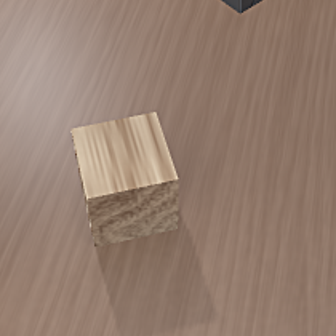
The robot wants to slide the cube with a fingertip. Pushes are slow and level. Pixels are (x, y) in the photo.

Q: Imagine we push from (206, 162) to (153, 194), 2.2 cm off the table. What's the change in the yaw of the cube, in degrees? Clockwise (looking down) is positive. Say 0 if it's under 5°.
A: 29
